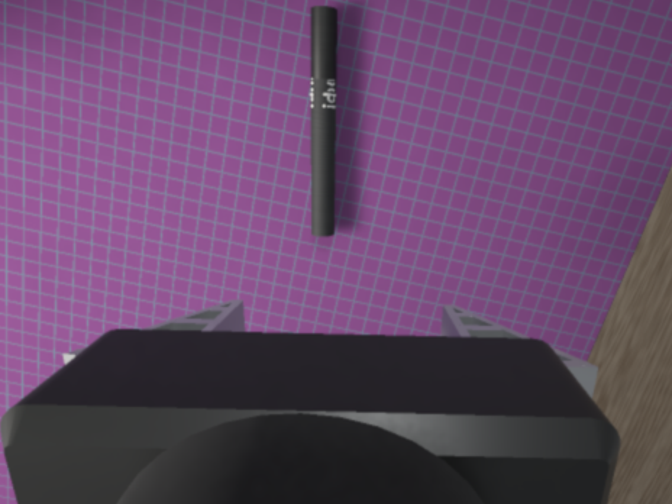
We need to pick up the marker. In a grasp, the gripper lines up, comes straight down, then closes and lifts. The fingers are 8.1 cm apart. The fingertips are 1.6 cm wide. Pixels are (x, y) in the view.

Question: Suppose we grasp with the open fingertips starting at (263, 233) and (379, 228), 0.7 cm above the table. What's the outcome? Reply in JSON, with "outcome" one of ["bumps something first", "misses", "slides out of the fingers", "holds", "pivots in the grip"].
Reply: {"outcome": "holds"}
